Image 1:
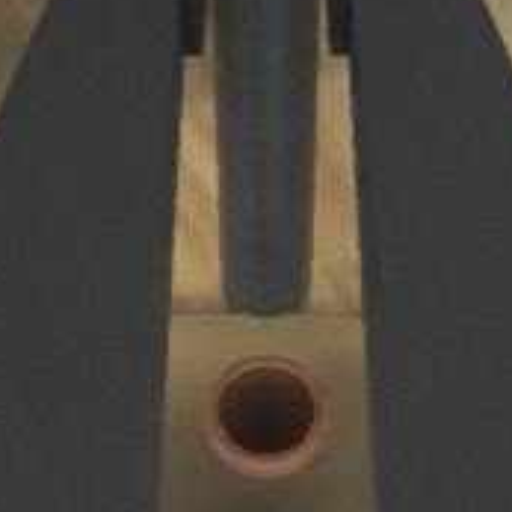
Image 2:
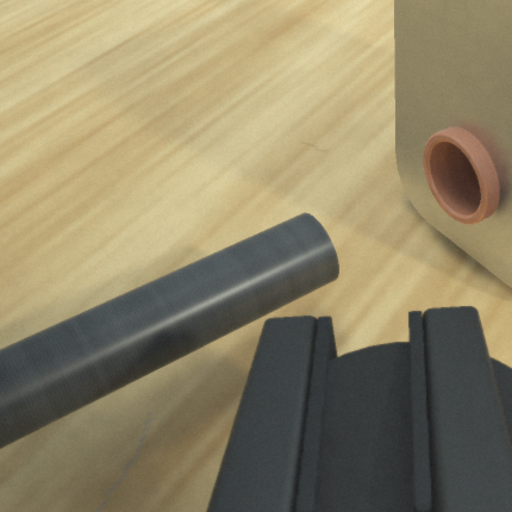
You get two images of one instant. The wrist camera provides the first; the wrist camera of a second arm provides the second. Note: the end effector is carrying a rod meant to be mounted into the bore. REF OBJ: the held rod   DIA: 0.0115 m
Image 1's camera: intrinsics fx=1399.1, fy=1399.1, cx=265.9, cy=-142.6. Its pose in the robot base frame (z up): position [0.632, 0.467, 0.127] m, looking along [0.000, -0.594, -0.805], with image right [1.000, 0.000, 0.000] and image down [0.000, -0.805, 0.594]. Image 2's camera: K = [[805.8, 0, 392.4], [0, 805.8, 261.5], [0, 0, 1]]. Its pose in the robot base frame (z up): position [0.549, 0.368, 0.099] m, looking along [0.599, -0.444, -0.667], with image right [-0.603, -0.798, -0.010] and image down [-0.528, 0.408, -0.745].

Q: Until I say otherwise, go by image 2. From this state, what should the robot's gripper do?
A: It's lined up and straight, so push it straight in.
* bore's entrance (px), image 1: x=266, y=407
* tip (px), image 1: x=266, y=278
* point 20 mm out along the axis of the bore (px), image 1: x=266, y=317
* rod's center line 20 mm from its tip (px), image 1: x=266, y=171
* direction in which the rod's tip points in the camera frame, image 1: [0.00, 0.80, 0.59]
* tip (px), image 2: x=318, y=247
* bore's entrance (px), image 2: x=452, y=180
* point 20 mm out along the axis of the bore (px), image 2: x=355, y=225
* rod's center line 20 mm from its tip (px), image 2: x=201, y=302
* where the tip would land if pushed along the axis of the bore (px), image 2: x=452, y=183
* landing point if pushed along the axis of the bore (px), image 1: x=266, y=402
